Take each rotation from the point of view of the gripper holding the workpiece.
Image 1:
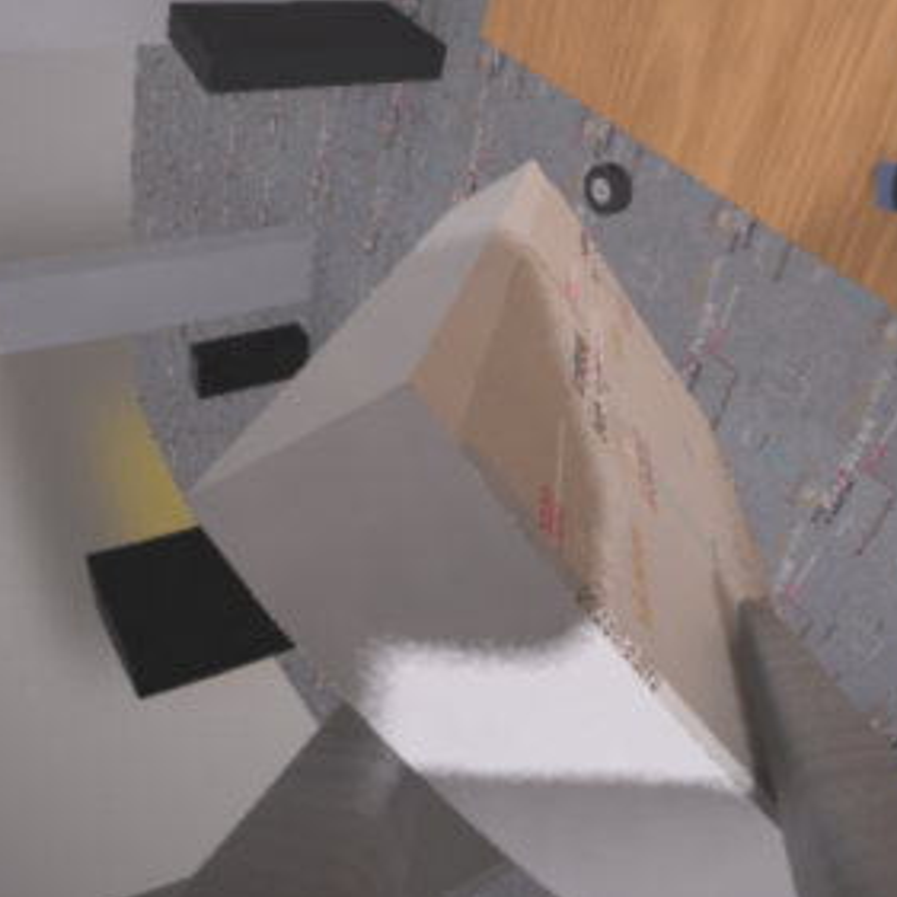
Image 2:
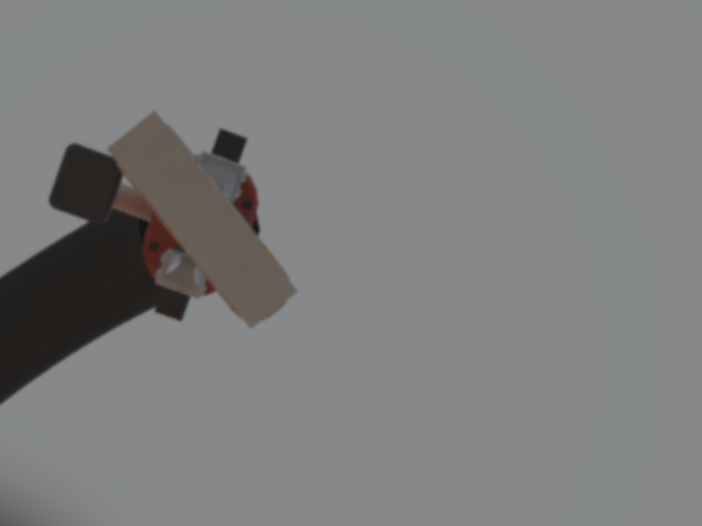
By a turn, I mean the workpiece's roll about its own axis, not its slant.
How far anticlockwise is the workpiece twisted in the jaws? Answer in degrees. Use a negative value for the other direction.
+31

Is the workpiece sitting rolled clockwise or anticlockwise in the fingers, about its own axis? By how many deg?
anticlockwise, 31 deg
